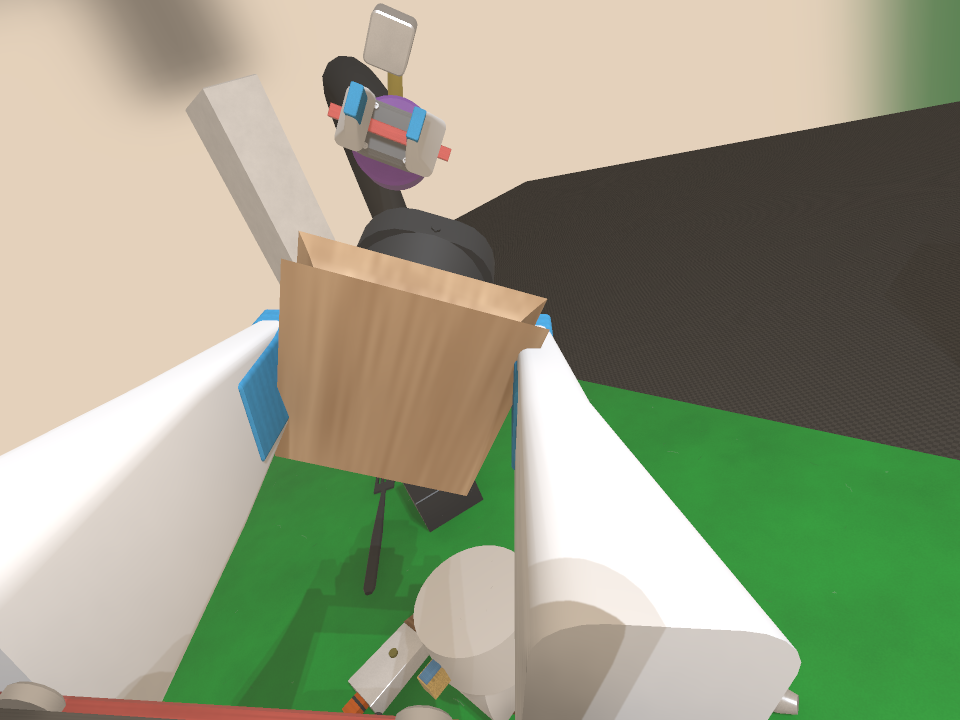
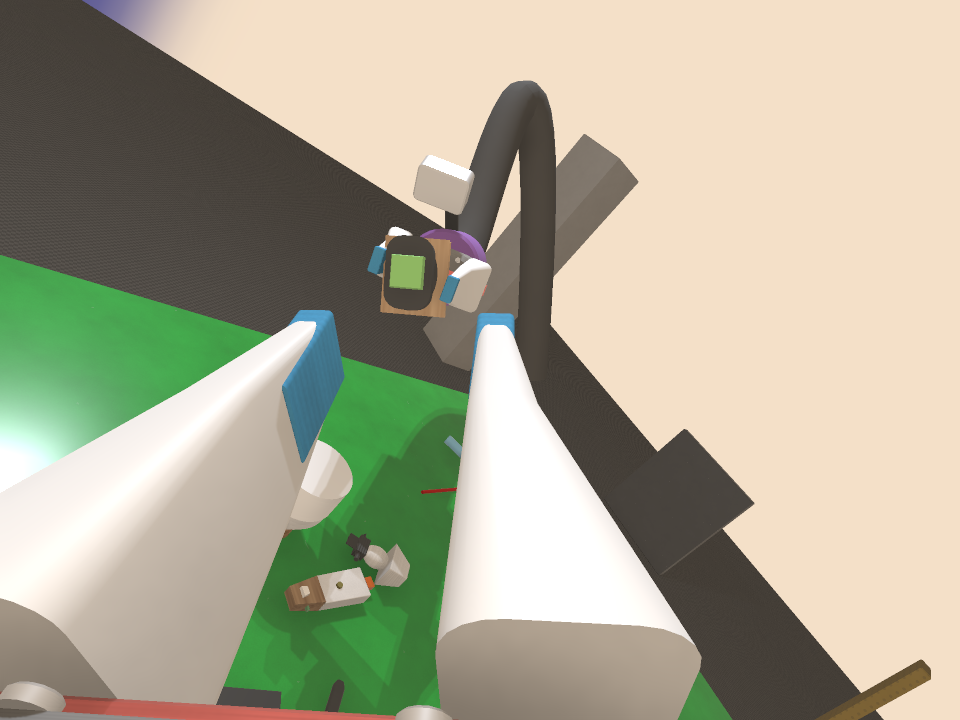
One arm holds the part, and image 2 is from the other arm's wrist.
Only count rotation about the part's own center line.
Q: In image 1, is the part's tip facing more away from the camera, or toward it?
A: away
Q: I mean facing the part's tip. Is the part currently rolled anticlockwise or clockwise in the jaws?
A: anticlockwise
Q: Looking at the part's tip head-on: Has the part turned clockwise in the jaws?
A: no
